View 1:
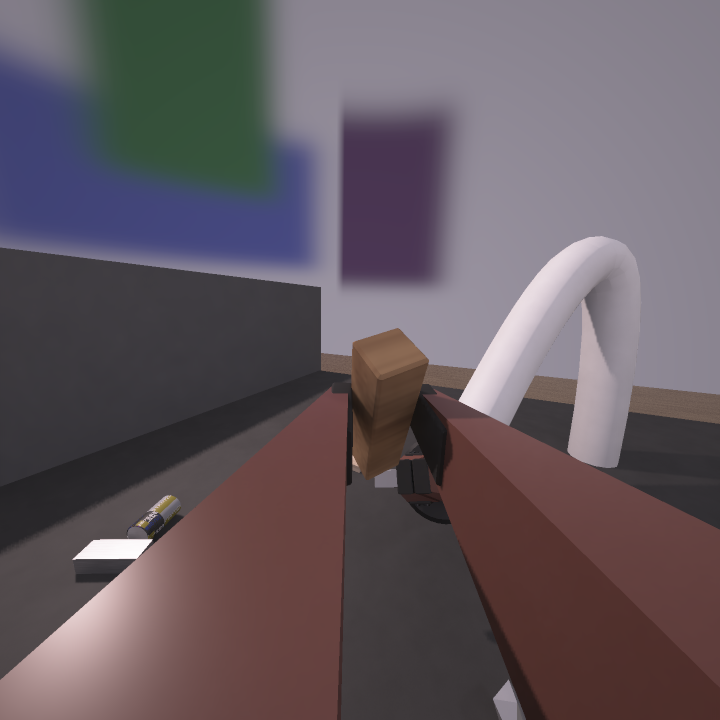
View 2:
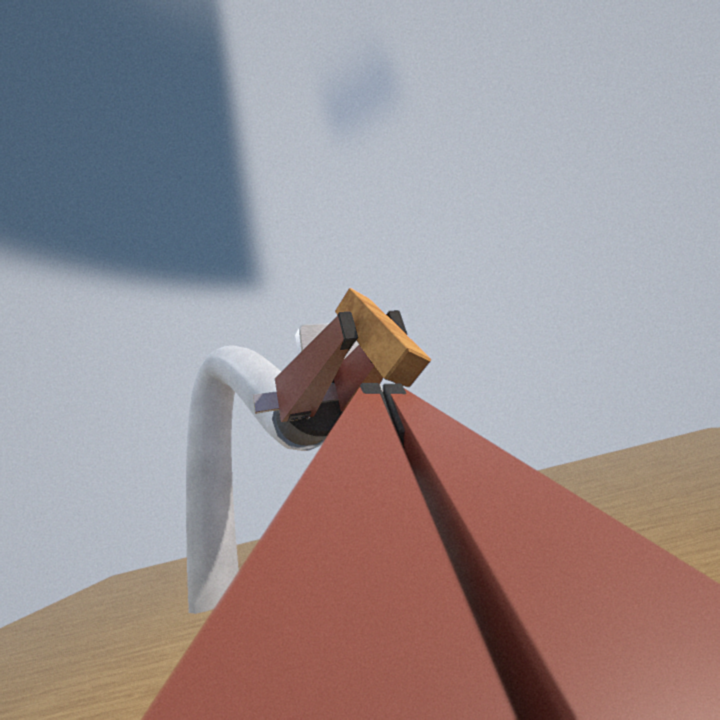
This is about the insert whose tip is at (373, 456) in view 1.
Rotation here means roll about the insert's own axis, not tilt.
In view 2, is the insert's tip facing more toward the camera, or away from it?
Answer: Toward

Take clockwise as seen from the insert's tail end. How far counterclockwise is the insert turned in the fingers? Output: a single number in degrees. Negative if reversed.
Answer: 27
